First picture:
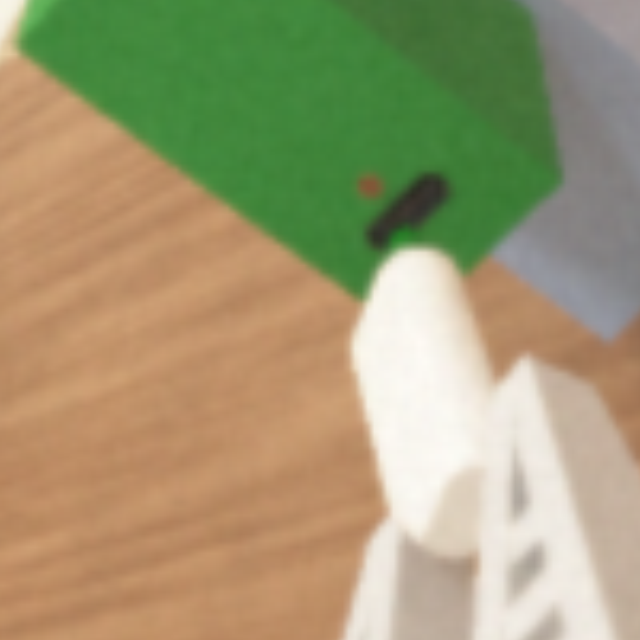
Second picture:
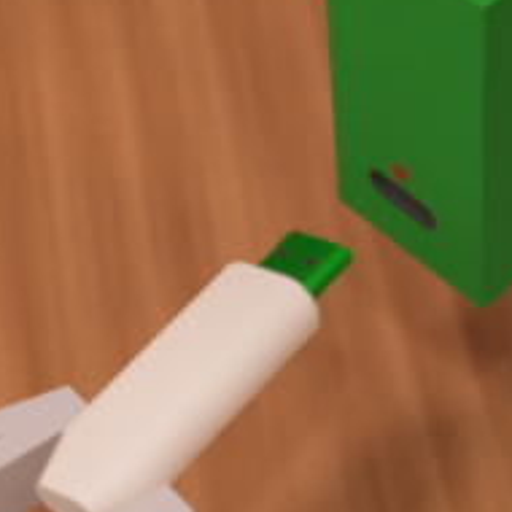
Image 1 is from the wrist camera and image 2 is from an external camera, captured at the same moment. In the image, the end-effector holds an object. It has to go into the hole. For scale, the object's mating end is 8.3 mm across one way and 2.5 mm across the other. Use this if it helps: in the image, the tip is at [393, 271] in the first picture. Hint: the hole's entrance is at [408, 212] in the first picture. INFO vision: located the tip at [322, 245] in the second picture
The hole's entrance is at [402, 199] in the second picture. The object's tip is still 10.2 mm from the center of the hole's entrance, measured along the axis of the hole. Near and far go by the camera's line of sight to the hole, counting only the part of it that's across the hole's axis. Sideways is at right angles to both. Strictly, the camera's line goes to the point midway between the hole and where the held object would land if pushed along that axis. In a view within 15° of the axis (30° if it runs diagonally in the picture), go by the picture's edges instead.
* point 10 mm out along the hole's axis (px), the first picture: [412, 275]
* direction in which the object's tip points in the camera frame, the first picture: [-0.19, -0.32, 0.93]
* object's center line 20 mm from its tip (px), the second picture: [186, 385]
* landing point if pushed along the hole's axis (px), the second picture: [397, 185]
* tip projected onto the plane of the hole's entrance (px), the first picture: [389, 206]
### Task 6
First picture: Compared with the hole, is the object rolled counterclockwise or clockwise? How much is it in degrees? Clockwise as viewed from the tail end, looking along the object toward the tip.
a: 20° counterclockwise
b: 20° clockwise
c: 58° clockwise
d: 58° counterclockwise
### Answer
a
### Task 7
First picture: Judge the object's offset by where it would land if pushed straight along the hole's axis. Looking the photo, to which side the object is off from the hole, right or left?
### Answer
Left
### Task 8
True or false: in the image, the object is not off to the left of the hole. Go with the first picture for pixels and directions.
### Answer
False
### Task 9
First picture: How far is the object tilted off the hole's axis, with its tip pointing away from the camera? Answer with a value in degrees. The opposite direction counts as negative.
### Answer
5
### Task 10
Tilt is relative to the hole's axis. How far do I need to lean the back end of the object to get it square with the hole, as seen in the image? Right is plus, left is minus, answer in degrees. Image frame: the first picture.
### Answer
-6°
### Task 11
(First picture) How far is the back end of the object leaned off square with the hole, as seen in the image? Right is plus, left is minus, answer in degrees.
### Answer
6°
